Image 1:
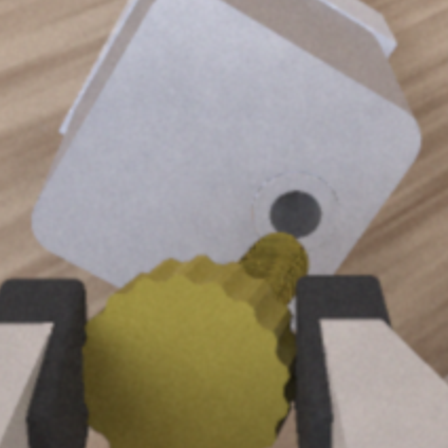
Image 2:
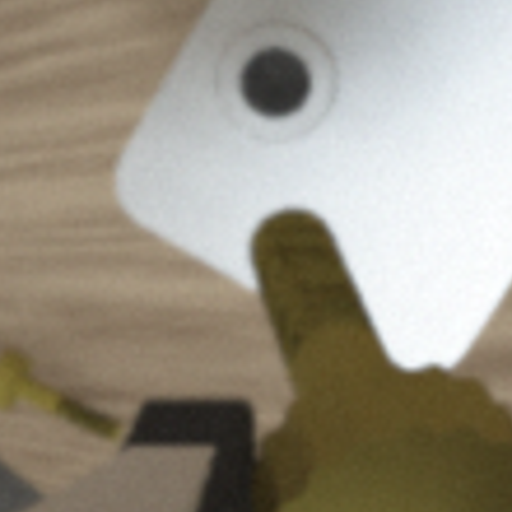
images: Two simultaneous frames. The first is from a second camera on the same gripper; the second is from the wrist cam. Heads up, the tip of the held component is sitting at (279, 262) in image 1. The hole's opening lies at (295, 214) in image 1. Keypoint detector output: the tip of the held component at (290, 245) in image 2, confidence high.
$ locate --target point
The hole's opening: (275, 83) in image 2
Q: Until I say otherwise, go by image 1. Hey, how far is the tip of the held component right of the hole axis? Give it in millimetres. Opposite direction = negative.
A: -4
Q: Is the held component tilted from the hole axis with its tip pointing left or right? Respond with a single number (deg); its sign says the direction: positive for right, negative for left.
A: 12
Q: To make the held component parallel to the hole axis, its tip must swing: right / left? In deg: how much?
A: Left, 12 degrees
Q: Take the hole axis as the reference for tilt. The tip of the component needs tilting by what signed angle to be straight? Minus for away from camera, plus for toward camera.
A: +14°
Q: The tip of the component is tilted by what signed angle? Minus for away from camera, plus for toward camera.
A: -14°
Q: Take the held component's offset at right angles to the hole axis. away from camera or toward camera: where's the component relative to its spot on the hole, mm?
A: toward camera, 13 mm
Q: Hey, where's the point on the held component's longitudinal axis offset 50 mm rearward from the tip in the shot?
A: (192, 367)
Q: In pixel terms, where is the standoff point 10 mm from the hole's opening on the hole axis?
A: (298, 236)
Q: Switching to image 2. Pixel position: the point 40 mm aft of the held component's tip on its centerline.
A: (370, 446)
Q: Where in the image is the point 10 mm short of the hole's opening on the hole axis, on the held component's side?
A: (269, 92)
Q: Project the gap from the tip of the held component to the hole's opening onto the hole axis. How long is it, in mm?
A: 46 mm
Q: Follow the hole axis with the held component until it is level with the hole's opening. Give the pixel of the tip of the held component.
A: (312, 165)
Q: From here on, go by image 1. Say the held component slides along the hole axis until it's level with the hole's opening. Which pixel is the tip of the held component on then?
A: (270, 157)
